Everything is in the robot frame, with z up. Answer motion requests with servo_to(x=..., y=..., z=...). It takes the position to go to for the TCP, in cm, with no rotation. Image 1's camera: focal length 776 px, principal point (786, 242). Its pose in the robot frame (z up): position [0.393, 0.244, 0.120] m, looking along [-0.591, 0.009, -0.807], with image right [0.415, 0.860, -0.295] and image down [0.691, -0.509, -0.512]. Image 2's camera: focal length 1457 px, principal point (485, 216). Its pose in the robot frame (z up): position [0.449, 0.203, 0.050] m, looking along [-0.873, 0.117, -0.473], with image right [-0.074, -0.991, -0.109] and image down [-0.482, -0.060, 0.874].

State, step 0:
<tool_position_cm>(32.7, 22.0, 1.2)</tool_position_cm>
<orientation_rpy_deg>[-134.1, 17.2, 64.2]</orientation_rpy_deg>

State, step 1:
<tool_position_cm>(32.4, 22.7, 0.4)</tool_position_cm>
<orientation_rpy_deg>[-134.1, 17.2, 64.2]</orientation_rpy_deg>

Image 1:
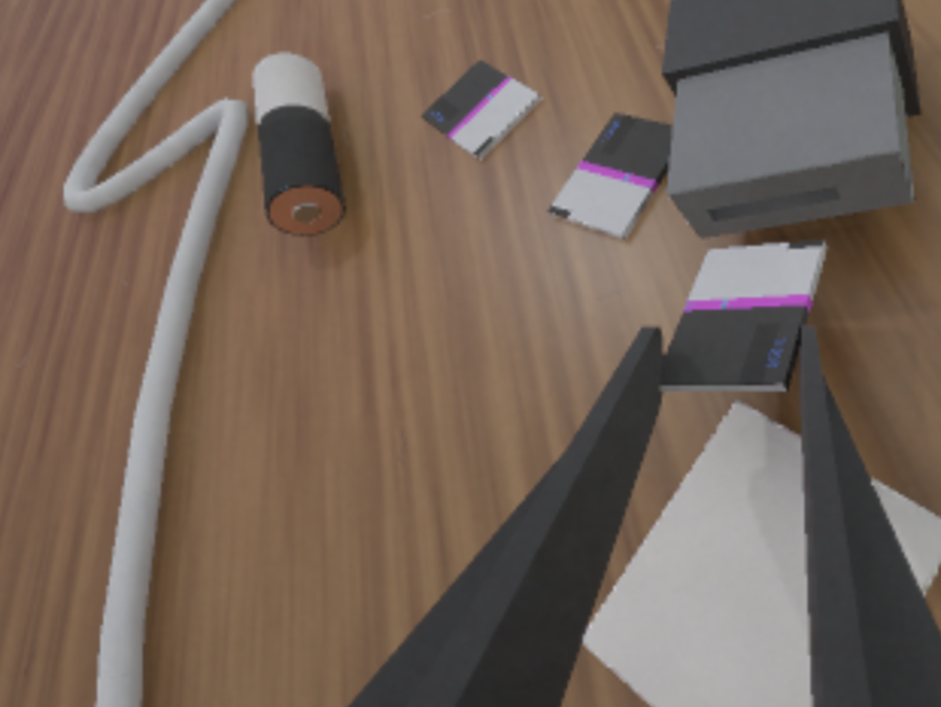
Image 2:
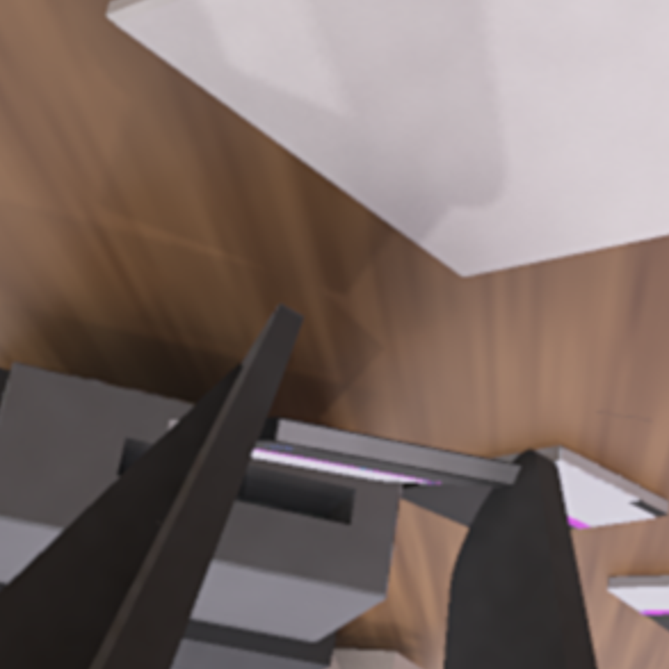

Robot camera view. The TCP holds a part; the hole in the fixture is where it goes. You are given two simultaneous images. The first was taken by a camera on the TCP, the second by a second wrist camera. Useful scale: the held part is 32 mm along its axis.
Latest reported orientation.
[-134.1, 17.2, 64.2]

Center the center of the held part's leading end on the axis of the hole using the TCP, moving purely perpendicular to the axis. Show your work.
Now at (32.4, 22.7, 0.4)
Move by (0.1, 0.2, 0.1)
x: 32.4 + 0.1 = 32.5
y: 22.7 + 0.2 = 22.9
z: 0.4 + 0.1 = 0.5
Answer: servo_to(x=32.5, y=22.9, z=0.5)

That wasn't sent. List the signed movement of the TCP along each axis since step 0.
(-0.3, 0.7, -0.8)
